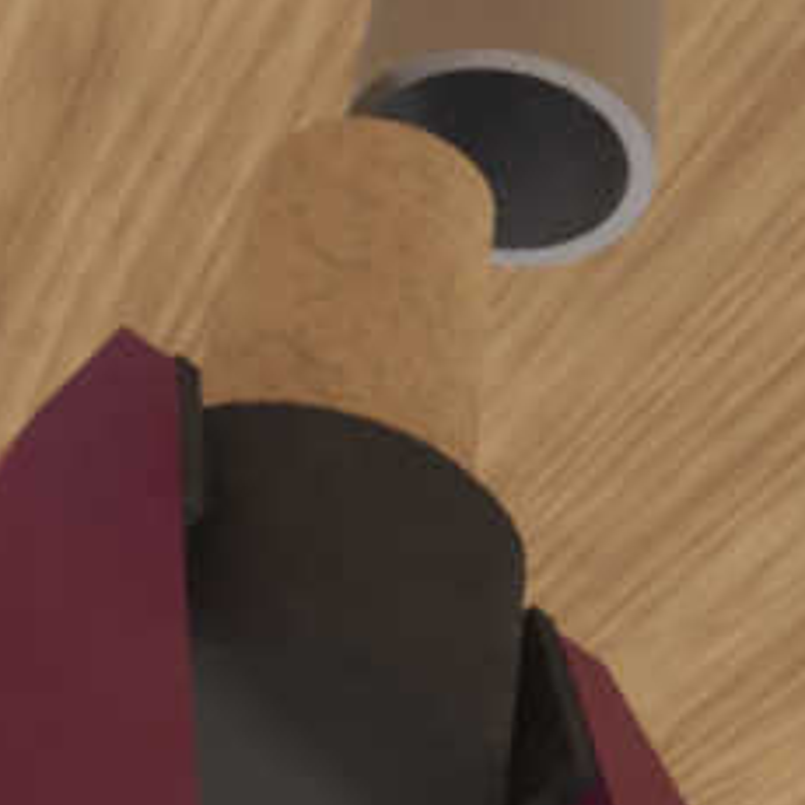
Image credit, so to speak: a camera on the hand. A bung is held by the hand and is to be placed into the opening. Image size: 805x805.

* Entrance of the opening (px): [495, 163]
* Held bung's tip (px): [376, 200]
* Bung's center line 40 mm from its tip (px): [278, 702]
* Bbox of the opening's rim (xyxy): [366, 68, 629, 250]
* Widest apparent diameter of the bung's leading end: 235 px
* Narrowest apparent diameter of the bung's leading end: 155 px
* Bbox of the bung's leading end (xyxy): [263, 117, 493, 277]
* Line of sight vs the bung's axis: 49°
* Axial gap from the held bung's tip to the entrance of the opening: 0.0039 m
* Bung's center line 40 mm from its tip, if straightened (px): [278, 702]
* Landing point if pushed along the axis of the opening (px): [384, 162]
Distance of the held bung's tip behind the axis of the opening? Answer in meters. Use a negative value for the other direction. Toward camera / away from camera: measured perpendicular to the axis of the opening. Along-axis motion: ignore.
+0.0021
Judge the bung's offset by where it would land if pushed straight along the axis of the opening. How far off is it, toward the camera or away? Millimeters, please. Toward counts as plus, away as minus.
-2.1 mm
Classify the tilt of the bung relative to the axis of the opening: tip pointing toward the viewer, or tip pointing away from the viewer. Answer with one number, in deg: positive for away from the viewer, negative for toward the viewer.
0
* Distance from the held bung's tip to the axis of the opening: 0.0086 m
